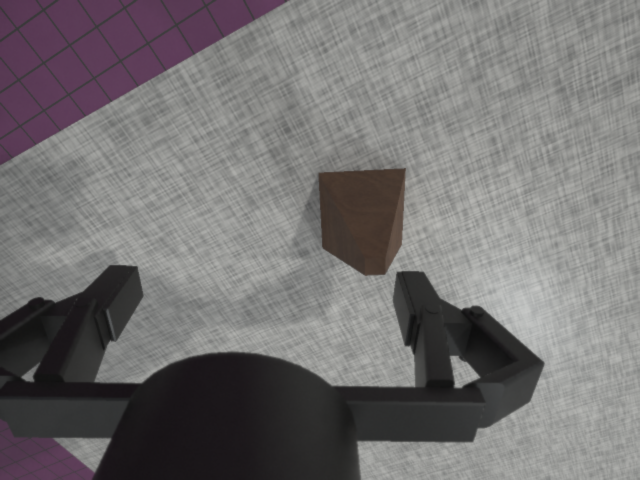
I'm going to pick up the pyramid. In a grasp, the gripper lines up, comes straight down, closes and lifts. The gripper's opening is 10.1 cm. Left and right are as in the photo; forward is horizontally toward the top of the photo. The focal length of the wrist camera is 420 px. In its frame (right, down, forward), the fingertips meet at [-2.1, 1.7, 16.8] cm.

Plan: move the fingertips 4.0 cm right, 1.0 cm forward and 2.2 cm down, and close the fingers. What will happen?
It's held firmly, and lifts cleanly.

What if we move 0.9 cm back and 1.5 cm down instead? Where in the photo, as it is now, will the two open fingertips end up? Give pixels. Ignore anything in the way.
[157, 279] and [387, 284]

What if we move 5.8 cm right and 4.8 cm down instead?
[292, 225] and [492, 230]
